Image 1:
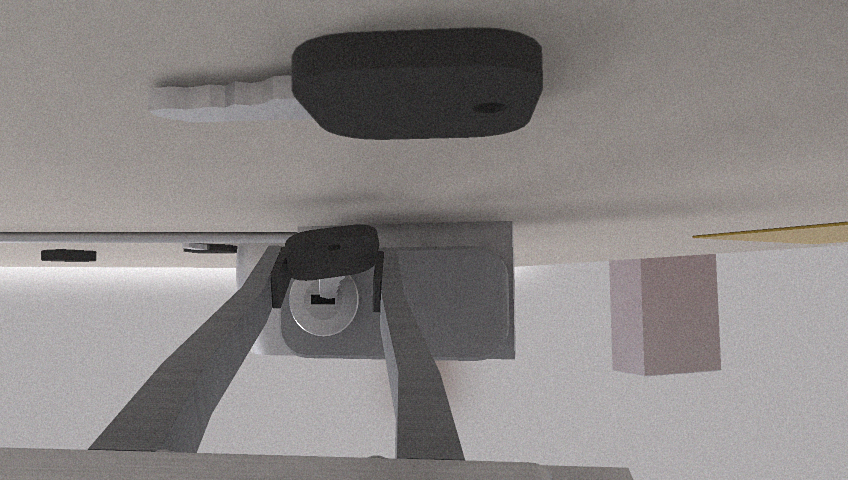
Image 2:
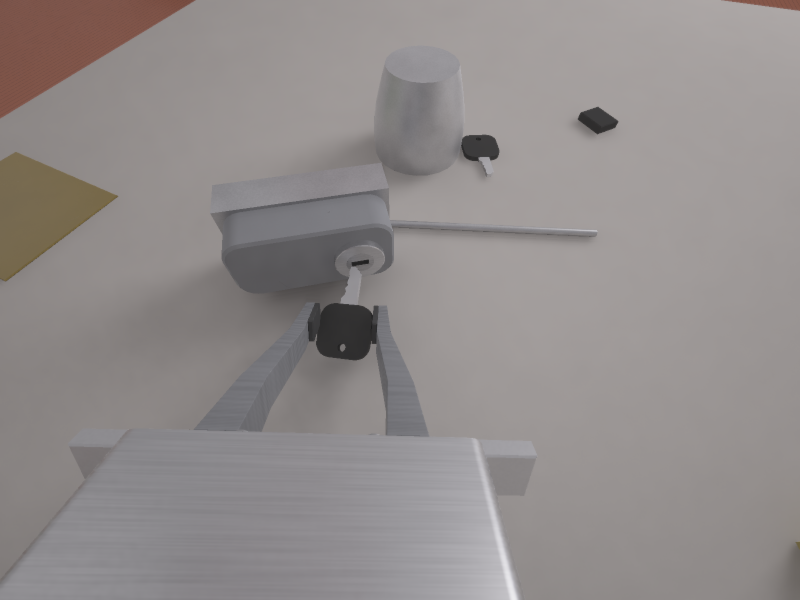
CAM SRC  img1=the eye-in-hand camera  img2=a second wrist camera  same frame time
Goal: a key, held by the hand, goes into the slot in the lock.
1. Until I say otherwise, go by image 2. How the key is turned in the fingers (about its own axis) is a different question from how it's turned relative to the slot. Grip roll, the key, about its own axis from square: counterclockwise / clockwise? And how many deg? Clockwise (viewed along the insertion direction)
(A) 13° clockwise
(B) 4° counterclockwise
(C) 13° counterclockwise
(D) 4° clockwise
C
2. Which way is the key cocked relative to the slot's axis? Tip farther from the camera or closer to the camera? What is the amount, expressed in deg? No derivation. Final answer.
23° closer
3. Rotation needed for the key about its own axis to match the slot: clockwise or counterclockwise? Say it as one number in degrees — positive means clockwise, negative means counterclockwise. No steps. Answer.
12
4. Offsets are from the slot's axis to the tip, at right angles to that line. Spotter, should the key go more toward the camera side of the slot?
Yes
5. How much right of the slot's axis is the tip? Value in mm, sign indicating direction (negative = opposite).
-3
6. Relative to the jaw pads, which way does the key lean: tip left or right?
right
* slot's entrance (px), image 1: (323, 299)
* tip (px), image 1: (331, 294)
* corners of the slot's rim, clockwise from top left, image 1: (311, 294), (335, 294), (335, 304), (311, 304)
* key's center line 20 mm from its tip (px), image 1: (332, 271)
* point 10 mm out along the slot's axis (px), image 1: (312, 300)
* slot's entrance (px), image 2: (360, 262)
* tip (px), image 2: (354, 267)
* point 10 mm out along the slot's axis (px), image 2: (363, 278)
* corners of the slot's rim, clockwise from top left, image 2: (351, 262), (368, 259), (369, 263), (352, 266)
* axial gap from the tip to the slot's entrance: 1 mm
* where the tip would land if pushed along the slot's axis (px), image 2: (354, 266)
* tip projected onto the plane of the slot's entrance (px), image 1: (332, 294)
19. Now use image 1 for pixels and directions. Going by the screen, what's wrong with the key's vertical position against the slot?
It's high
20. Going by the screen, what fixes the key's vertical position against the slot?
Bring it lower
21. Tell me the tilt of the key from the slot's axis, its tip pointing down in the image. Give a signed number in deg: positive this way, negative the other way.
21
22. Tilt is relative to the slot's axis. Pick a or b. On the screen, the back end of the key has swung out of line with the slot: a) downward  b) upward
b
